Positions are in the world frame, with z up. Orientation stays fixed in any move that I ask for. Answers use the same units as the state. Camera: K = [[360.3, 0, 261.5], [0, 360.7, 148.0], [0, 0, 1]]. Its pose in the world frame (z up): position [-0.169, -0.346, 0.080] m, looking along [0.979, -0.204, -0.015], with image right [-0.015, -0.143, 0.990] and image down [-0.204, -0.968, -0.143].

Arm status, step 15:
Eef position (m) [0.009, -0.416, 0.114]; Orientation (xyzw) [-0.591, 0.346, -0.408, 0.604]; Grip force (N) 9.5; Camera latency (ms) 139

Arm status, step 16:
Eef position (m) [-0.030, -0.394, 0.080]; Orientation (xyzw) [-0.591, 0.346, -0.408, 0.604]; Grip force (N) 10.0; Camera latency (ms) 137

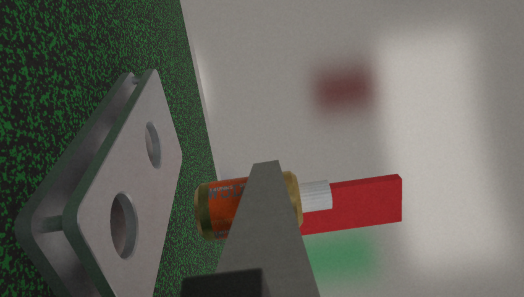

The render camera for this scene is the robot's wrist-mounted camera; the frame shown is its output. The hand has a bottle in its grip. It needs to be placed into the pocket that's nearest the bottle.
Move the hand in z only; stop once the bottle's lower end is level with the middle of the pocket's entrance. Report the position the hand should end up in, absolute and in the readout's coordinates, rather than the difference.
[-0.030, -0.394, 0.050]
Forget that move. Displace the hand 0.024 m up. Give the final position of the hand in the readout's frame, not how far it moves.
[-0.030, -0.394, 0.104]
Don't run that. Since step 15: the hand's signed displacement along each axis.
[-0.039, 0.022, -0.034]
